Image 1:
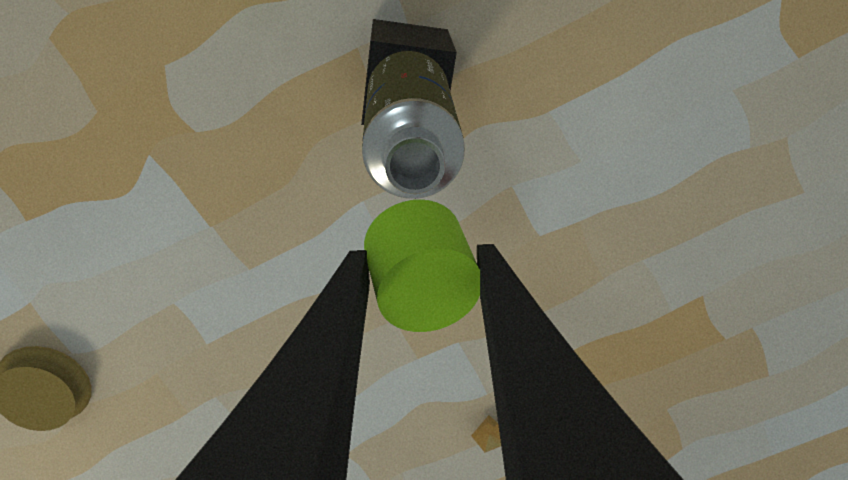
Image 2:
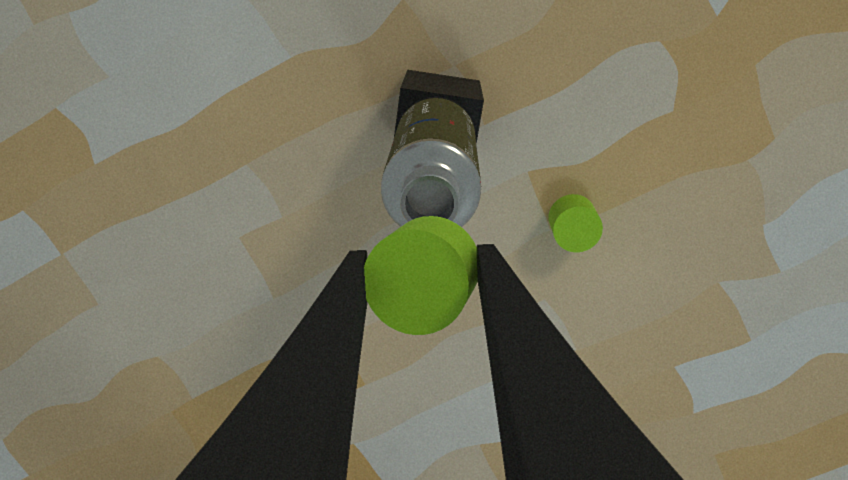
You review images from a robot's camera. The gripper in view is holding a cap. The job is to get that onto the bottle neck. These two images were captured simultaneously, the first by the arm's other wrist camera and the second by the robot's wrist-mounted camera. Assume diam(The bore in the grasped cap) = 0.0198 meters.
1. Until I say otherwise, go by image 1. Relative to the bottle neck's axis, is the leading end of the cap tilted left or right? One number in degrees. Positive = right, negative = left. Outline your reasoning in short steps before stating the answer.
Leading end at (412, 240)
10 mm back along its center line: (421, 266)
If it were straight, that would be at (413, 259)
The difference has a component of 7.1 px right
At about 4.45 px/mm, that's 7.1 / 4.45 = 1.6 mm
Its rear end leans asin(1.6 / 10) = 9° that way, so its leading end points left
So: -9

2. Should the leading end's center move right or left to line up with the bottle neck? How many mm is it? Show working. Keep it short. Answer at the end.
Leading end at (412, 240), bottle neck at (414, 166)
Gap along the axis ≈ 47.5 mm
Pushed straight on, it lands at (408, 168)
Its miss has a component of 7.1 px left
Scale that way ≈ 3.4 px/mm
Offset = 7.1 / 3.4 = 2.1 mm
So: 2.1 mm right

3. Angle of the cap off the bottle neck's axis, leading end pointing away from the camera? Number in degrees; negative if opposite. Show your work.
Leading end at (412, 240)
10 mm back along its center line: (421, 266)
If it were straight, that would be at (413, 259)
The difference has a component of 7.5 px farther from the camera
At about 3.93 px/mm, that's 7.5 / 3.93 = 1.9 mm
Its rear end leans asin(1.9 / 10) = 11° that way, so its leading end points closer to the camera
So: -11
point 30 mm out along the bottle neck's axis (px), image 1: (418, 207)
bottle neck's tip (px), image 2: (429, 203)
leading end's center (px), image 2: (432, 263)
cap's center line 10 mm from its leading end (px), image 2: (423, 273)
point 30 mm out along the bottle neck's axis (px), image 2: (426, 240)
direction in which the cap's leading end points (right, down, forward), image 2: [0.21, -0.19, 0.96]
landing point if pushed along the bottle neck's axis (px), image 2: (436, 201)
